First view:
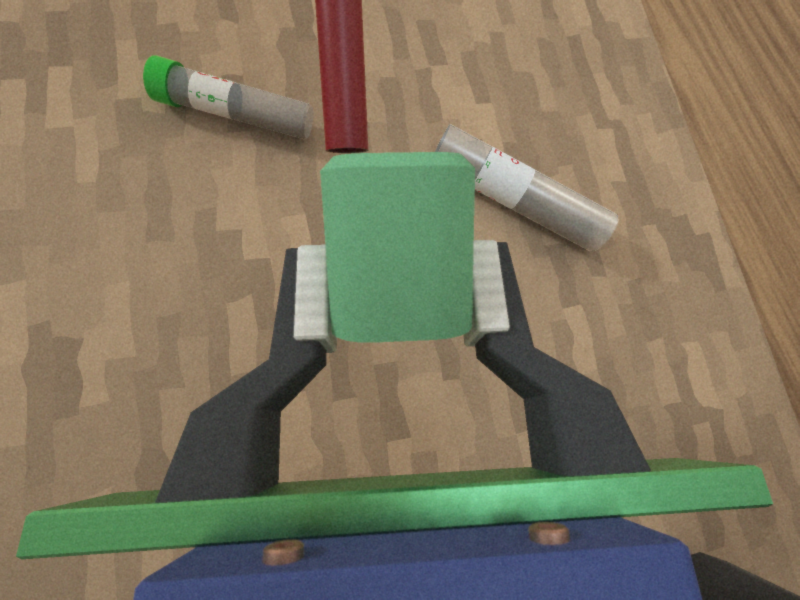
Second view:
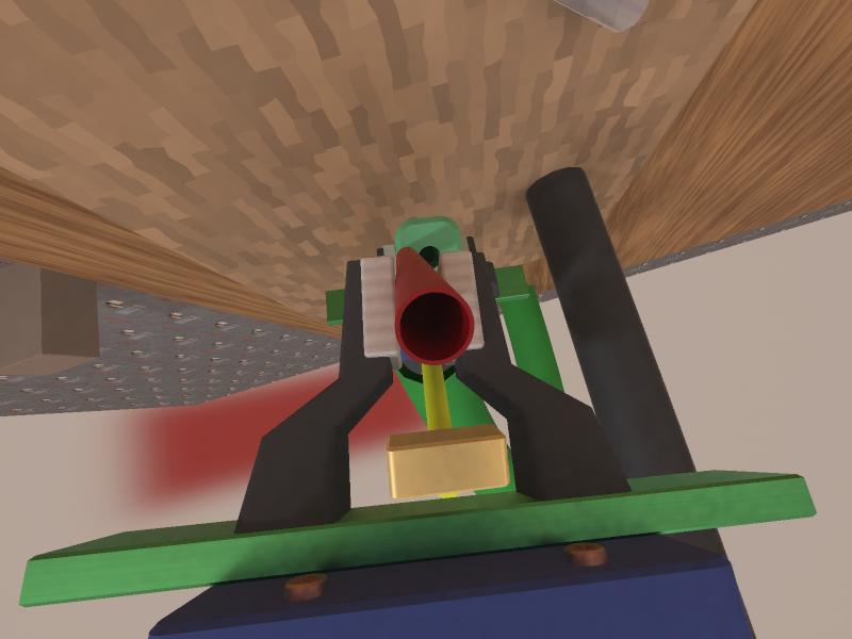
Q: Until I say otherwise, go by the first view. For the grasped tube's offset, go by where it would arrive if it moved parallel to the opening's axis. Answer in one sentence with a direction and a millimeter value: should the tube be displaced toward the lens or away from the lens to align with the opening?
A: It should be displaced 2 mm toward the lens.
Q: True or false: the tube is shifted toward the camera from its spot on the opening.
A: False
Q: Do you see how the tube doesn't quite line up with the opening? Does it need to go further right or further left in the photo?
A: It needs to go further right.
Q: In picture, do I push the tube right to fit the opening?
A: Yes
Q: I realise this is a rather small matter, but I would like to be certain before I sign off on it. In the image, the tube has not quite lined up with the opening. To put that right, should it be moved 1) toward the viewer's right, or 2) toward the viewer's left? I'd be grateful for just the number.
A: 1
